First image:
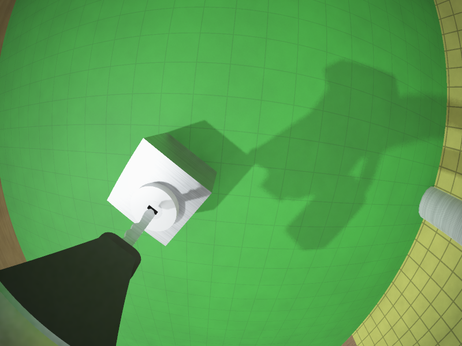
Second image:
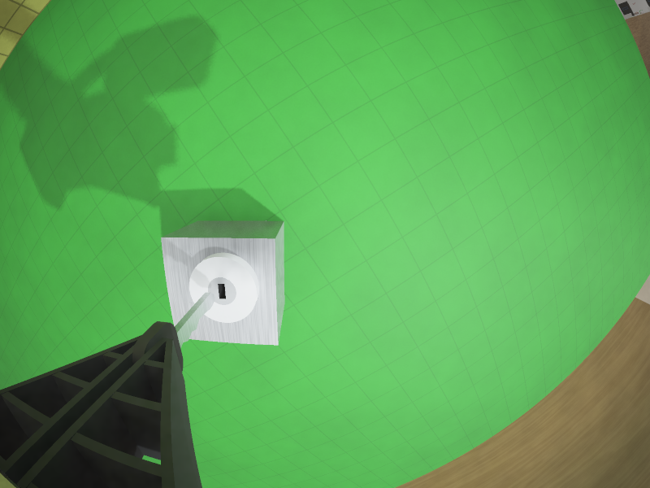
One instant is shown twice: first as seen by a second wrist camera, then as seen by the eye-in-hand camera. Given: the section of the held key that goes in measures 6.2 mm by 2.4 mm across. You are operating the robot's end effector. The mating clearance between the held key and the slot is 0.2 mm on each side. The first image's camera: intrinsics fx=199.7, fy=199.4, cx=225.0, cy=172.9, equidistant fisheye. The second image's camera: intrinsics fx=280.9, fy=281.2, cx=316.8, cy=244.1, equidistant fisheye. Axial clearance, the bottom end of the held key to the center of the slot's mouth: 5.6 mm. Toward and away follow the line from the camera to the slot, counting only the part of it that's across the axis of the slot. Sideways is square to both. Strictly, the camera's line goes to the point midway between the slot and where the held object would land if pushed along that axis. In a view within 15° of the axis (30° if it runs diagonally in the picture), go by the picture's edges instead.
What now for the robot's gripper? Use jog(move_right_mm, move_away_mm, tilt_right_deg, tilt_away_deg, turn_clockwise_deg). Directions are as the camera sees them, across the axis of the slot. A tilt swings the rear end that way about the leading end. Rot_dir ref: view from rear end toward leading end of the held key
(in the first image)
jog(0.1, 2.6, 0, 2, 1)
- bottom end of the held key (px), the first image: [151, 211]
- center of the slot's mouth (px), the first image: [152, 209]
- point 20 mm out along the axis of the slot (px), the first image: [138, 227]
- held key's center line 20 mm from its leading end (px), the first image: [137, 228]
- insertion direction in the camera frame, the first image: [0.02, -0.27, 0.96]
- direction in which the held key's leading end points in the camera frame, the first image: [0.00, -0.24, 0.97]
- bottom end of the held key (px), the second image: [211, 296]
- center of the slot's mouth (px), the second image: [221, 291]
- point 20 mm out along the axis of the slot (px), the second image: [206, 313]
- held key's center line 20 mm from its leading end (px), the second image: [192, 321]
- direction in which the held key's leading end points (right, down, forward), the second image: [0.00, -0.24, 0.97]
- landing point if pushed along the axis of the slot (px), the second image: [216, 291]
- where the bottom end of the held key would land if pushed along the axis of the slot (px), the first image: [154, 207]
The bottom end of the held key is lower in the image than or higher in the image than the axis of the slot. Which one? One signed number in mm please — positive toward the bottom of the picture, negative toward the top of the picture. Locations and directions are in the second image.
0.0
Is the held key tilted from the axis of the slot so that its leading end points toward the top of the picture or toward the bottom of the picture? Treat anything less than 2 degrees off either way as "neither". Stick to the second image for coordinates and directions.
neither
